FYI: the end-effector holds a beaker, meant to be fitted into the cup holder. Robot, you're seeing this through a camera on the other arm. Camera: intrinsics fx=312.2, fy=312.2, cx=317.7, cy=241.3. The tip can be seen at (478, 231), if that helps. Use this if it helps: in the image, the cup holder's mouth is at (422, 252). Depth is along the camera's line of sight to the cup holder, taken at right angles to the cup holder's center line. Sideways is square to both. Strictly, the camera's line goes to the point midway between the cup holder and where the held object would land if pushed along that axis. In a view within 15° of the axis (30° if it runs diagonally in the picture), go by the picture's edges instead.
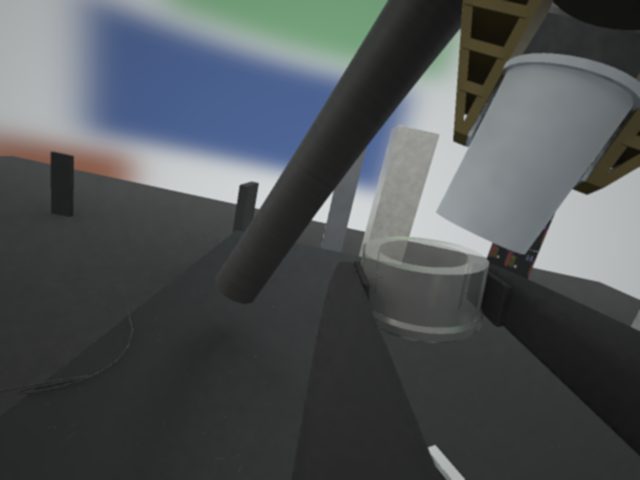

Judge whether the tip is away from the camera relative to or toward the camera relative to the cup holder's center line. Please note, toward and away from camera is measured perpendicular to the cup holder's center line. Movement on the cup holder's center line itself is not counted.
Toward

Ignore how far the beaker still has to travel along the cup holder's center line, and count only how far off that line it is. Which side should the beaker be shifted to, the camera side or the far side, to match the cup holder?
The far side, 15 mm.

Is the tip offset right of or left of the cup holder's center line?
Right

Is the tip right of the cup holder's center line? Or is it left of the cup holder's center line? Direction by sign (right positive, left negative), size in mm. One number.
17

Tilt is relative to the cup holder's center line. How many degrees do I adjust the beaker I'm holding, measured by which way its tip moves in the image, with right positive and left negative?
20°

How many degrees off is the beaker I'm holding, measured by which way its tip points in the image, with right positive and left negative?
-20°

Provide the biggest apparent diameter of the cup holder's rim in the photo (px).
91

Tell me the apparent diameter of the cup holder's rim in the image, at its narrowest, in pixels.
25

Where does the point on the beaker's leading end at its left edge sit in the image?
(435, 211)

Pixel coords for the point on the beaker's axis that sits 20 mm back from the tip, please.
(513, 172)

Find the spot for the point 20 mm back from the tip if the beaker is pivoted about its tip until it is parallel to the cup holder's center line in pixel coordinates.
(489, 167)

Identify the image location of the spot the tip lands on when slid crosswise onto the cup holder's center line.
(427, 217)

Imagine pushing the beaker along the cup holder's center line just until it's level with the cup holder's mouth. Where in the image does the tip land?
(470, 271)
